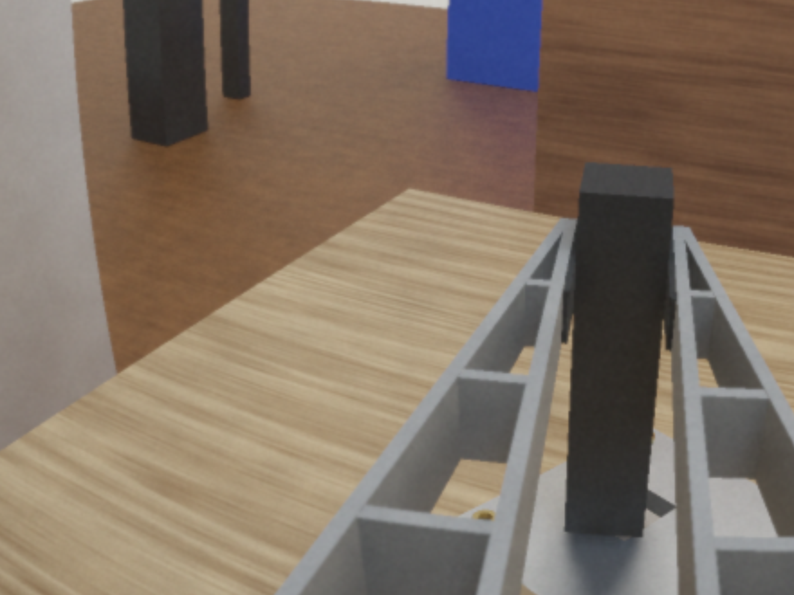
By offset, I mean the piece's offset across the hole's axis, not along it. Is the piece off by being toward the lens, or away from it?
Toward the lens, 3.6 mm.
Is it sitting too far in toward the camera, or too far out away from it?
Too far in toward the camera
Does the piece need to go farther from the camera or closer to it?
Farther from the camera, by 3.6 mm.
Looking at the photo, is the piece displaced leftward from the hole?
Yes
